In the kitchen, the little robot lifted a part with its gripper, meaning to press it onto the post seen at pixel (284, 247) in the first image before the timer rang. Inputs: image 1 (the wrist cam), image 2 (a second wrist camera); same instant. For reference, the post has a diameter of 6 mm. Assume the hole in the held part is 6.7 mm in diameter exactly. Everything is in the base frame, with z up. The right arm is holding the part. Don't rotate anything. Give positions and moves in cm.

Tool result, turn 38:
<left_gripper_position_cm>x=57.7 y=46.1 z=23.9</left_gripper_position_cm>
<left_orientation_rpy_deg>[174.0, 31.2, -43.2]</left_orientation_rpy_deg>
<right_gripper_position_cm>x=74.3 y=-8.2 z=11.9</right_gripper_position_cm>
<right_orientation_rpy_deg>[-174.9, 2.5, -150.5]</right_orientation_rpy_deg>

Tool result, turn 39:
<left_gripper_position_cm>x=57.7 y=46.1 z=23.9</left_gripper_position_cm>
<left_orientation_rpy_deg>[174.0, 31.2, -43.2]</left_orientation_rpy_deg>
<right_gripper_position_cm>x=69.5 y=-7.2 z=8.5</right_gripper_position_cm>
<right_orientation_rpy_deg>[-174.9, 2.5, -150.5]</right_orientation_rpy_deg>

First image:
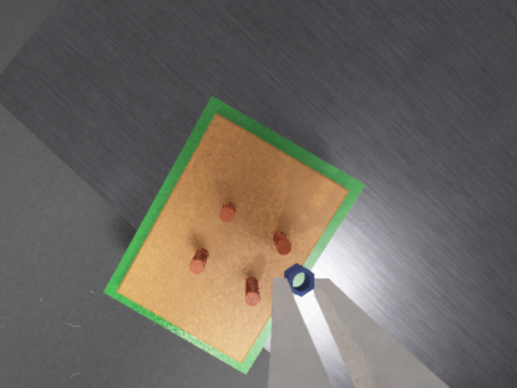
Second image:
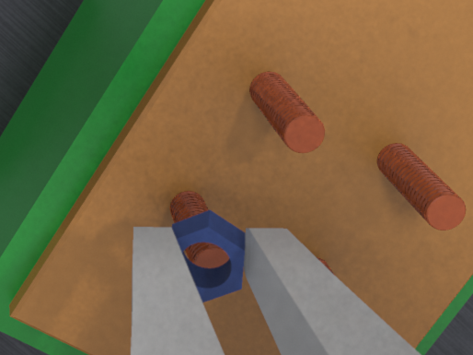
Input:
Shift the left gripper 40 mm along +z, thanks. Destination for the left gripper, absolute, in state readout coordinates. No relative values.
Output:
x=57.7 y=46.1 z=27.9
